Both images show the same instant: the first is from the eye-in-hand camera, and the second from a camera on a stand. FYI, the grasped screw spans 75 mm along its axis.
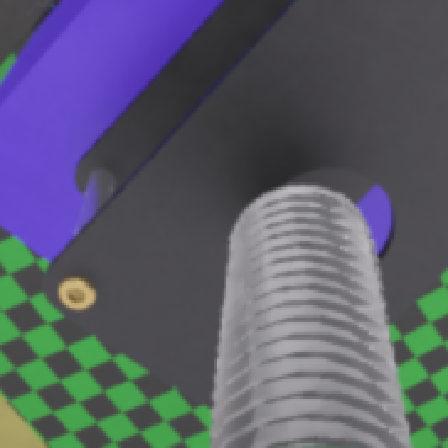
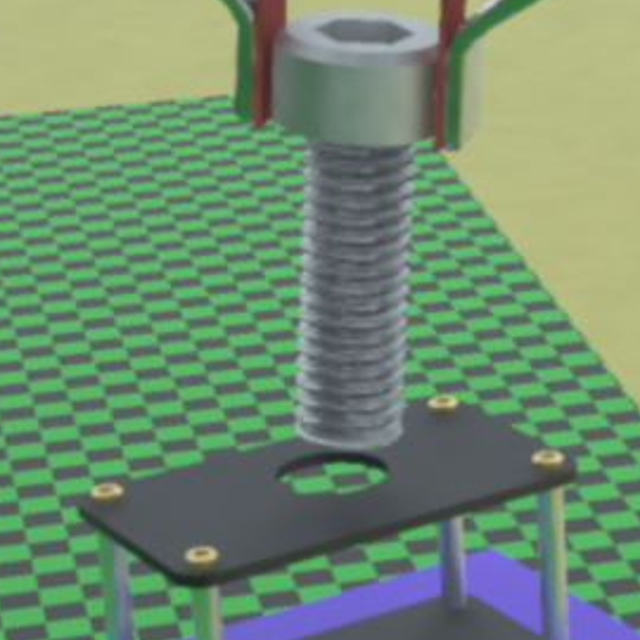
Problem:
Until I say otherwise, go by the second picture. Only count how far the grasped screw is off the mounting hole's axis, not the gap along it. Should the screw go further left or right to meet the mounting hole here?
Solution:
left
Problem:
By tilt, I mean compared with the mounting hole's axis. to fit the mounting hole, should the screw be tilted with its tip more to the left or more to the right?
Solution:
right
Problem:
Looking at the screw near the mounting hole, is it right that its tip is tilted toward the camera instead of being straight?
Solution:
No
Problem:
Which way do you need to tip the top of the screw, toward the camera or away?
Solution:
away
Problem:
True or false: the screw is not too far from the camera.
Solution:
True
